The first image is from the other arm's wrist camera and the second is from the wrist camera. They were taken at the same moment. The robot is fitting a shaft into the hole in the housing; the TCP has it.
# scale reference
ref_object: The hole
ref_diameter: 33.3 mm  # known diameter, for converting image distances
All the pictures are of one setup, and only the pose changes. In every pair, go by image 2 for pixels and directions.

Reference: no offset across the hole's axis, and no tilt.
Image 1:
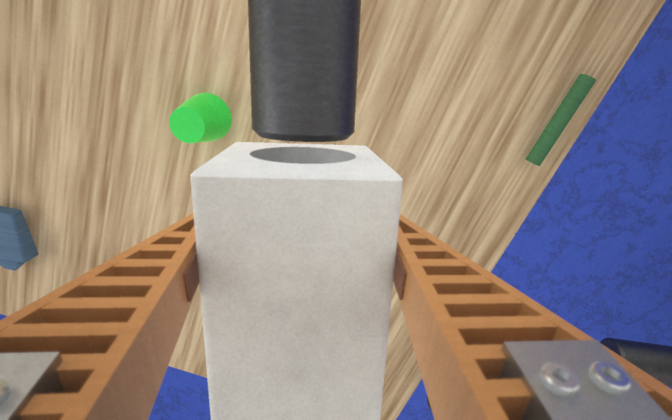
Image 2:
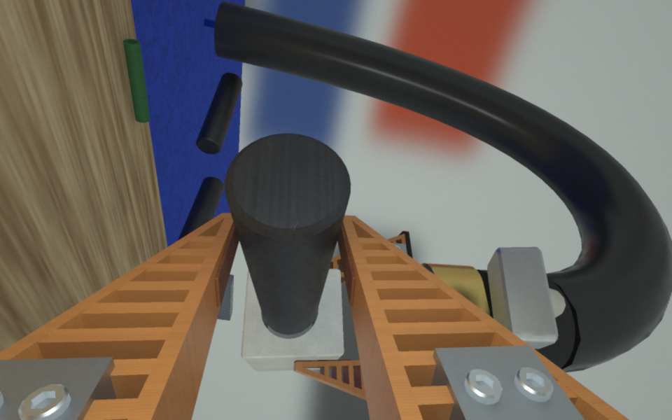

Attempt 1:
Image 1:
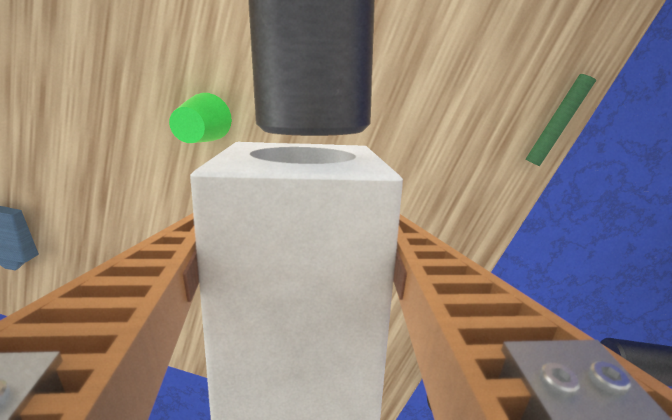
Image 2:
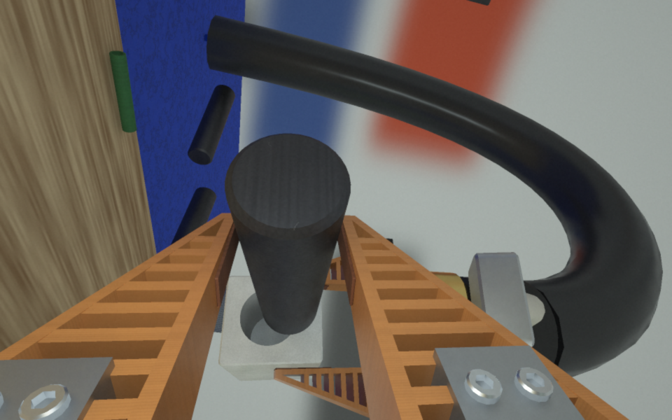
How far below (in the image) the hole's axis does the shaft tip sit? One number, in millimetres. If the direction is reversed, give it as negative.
-3
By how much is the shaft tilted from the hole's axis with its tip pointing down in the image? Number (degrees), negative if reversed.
-2
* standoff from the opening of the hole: 9 mm

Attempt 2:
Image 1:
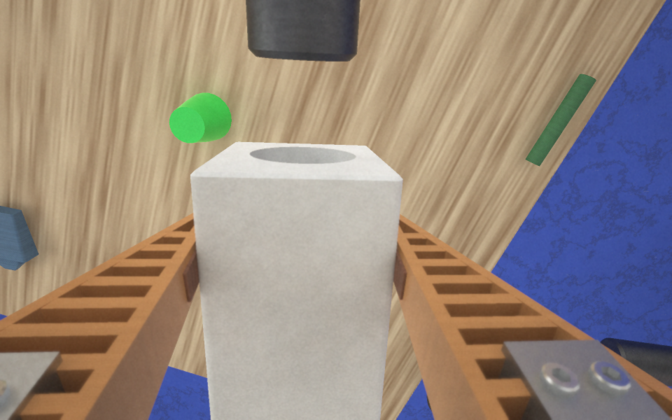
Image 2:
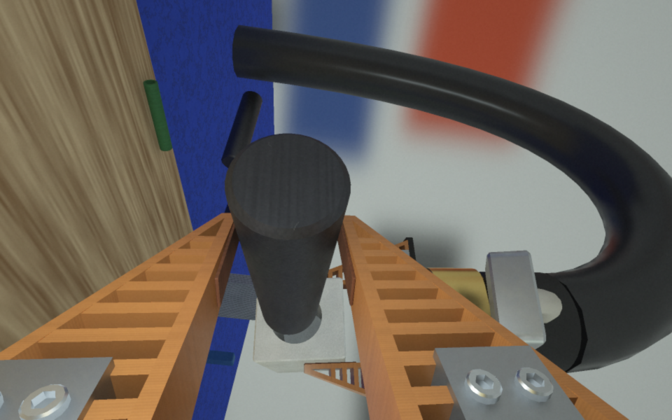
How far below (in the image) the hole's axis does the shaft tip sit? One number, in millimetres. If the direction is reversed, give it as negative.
0
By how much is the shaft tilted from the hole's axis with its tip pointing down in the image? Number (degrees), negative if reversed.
0
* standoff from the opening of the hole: 28 mm

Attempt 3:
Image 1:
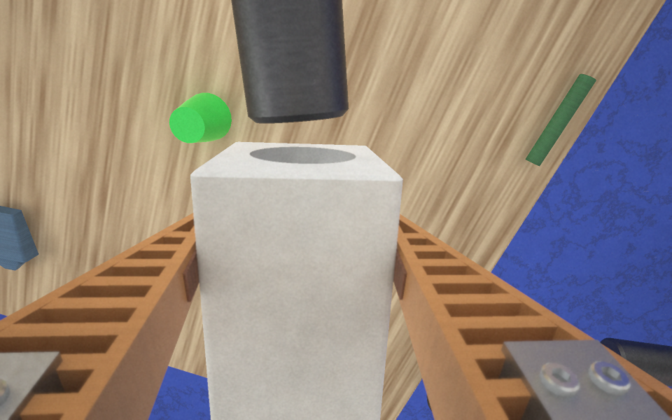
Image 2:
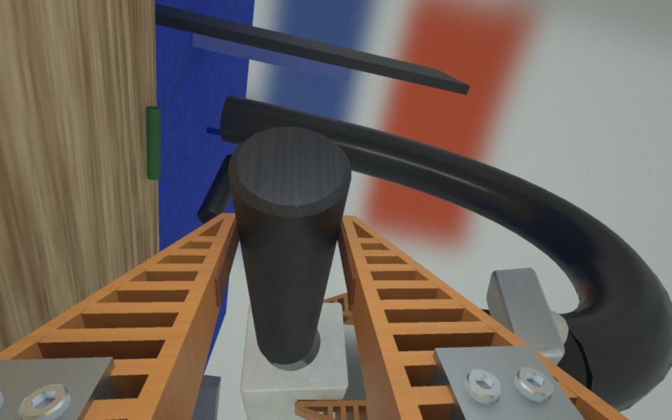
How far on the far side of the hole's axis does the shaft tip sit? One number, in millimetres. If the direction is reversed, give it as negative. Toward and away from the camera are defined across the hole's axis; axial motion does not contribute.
-1
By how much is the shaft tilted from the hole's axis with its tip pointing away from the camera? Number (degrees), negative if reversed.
6
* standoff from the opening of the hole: 11 mm
